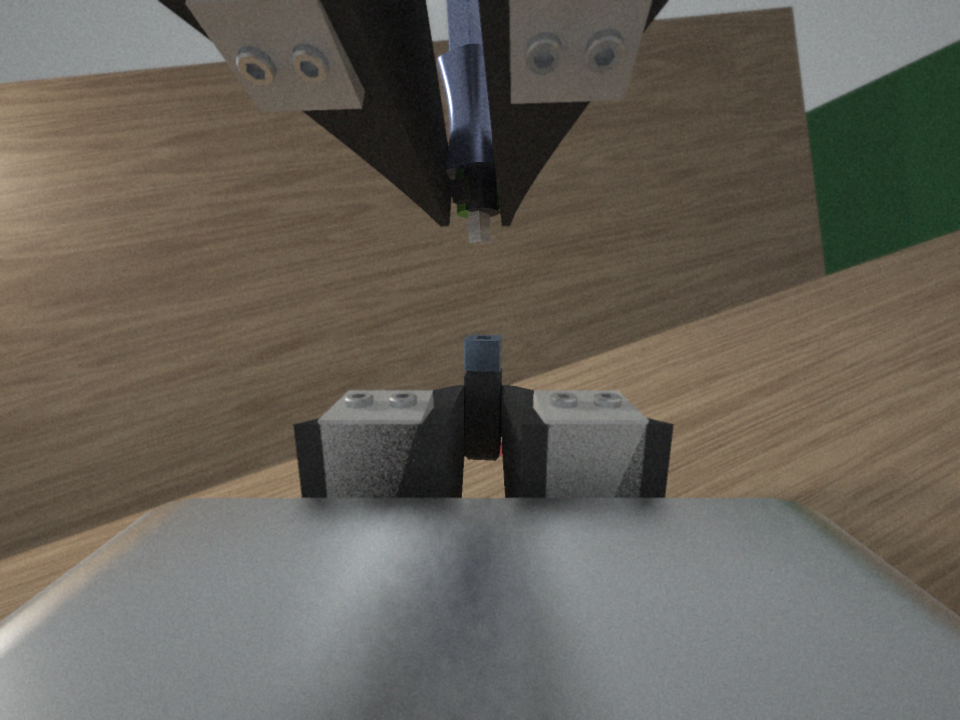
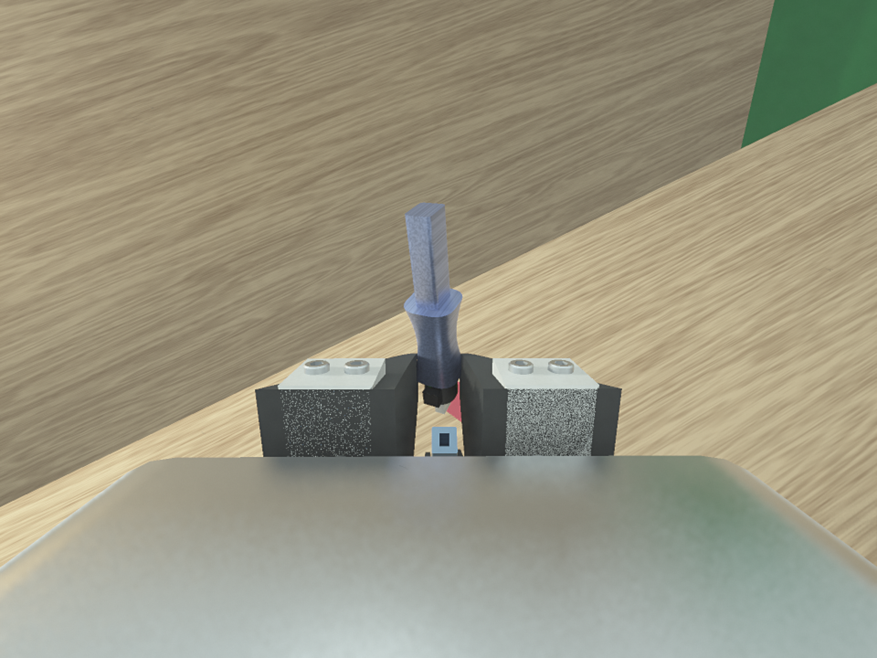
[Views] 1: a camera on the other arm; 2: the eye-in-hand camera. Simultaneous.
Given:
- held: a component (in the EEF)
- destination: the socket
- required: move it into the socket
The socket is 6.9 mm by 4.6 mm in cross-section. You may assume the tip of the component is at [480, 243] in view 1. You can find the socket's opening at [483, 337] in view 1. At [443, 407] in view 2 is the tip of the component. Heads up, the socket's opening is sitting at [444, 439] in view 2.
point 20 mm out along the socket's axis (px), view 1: [484, 274]
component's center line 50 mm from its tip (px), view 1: [470, 63]
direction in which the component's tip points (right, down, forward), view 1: [0.06, 0.99, 0.12]
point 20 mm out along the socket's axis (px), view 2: [444, 412]
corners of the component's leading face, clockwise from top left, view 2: [441, 400], [450, 403], [444, 414], [435, 412]
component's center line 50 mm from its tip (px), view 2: [433, 298]
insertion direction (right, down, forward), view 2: [0.00, 0.76, 0.65]
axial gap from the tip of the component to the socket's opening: 29.0 mm
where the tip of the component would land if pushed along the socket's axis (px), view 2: [442, 448]
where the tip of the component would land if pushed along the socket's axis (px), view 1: [480, 339]

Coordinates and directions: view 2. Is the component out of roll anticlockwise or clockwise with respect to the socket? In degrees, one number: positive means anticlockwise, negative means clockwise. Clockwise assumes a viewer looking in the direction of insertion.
-24

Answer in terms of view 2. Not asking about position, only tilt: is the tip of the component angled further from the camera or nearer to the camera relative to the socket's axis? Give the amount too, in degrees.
nearer, 5°

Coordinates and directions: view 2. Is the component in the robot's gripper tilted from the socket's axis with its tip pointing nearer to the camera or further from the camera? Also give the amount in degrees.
nearer, 5°

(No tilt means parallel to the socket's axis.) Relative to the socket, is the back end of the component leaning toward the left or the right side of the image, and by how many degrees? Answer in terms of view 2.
Toward the left side, 4 degrees

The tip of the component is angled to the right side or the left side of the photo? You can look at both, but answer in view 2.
It is angled to the right side.

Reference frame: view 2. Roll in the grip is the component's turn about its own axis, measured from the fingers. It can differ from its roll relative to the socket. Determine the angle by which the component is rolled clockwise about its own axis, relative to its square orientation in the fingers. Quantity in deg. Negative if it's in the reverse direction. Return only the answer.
24

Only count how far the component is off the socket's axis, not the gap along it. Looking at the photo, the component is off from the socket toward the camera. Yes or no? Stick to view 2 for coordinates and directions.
Yes

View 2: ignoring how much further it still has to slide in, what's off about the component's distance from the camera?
it's too close

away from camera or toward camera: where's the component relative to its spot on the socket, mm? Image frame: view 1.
toward camera, 4.5 mm
